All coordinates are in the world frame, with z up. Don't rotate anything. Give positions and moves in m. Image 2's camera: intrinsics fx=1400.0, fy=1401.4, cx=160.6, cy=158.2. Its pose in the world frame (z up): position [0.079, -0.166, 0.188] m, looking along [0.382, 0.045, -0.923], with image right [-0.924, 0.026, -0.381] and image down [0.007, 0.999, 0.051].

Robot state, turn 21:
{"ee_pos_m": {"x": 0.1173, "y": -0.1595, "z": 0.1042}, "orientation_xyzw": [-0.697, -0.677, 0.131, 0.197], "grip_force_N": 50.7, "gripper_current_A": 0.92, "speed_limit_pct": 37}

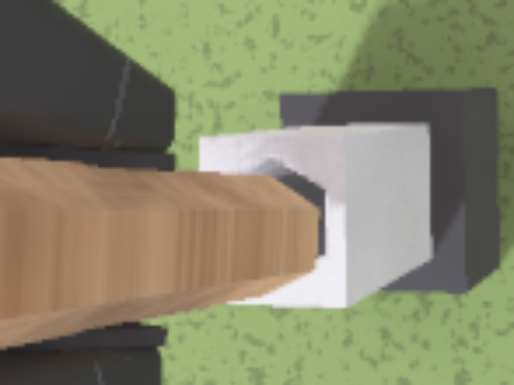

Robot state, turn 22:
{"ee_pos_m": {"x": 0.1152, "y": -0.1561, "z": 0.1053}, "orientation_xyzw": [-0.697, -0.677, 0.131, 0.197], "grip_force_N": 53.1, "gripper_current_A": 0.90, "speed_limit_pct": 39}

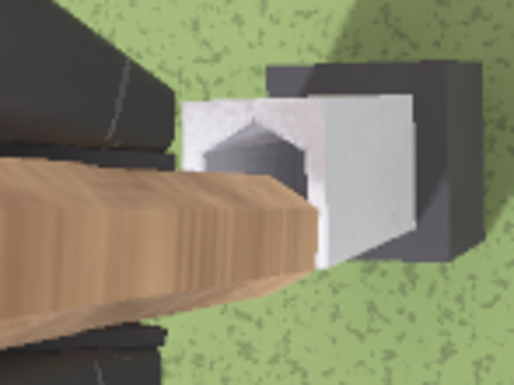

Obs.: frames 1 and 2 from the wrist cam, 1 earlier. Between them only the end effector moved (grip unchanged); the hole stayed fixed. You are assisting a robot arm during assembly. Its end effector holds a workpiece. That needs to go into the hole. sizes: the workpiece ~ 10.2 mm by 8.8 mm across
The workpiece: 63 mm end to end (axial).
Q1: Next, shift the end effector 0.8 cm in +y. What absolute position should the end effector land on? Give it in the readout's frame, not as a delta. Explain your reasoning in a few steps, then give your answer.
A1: Now at {"x": 0.1152, "y": -0.1561, "z": 0.1053}
Move by {"x": 0.0000, "y": 0.0080, "z": 0.0000}
x: 0.1152 + 0.0000 = 0.1152
y: -0.1561 + 0.0080 = -0.1481
z: 0.1053 + 0.0000 = 0.1053
So: {"x": 0.1152, "y": -0.1481, "z": 0.1053}
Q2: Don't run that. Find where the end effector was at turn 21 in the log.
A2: {"x": 0.1173, "y": -0.1595, "z": 0.1042}
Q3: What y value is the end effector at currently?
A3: -0.1561 m
